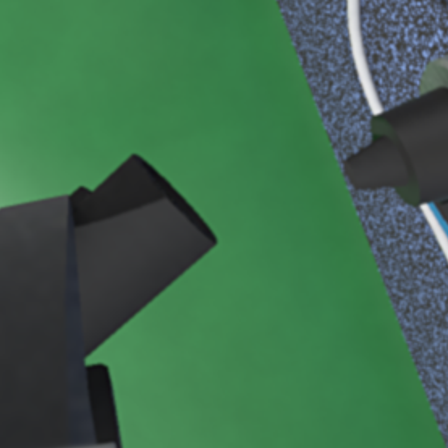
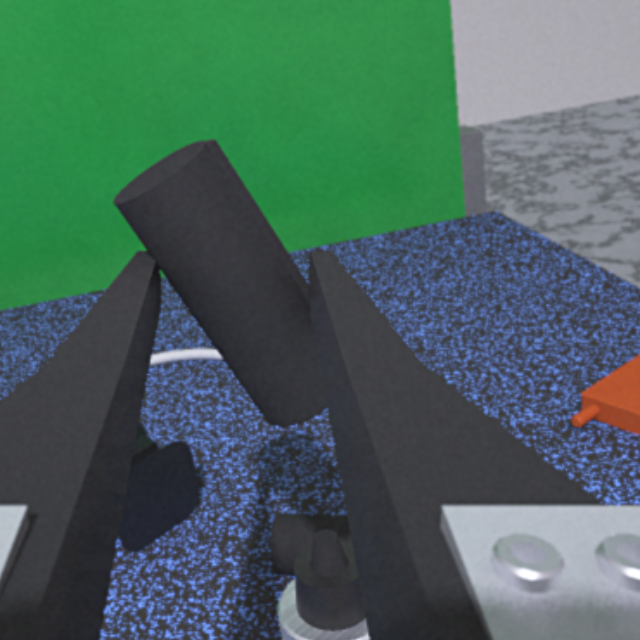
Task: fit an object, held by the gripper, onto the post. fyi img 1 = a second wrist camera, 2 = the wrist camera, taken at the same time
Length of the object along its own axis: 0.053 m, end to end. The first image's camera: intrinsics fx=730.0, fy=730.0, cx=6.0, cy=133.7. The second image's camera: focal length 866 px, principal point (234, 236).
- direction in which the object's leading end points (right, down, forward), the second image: [0.53, 0.80, 0.28]
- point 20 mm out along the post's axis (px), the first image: (210, 222)
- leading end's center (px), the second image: (307, 392)
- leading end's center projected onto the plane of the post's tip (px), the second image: (321, 492)
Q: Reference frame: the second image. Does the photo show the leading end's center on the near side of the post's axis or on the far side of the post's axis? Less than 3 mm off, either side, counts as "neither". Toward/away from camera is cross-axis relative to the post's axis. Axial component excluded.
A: far side
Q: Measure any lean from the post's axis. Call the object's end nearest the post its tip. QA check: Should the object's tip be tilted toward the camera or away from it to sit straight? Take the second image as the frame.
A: The tip should be tilted 2° toward the camera.
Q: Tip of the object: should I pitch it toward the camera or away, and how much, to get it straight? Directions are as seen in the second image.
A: Toward, 2°
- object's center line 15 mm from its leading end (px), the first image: (109, 256)
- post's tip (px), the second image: (325, 537)
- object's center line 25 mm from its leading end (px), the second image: (240, 292)
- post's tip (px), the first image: (350, 175)
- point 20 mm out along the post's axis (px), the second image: (312, 444)
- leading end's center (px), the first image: (176, 196)
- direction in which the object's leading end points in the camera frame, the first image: [0.70, -0.69, -0.20]
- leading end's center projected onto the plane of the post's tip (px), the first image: (316, 147)
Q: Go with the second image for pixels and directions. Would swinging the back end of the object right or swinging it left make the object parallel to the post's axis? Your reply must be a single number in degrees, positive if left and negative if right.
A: -24
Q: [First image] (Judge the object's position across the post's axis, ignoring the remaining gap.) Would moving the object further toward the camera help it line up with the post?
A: Yes
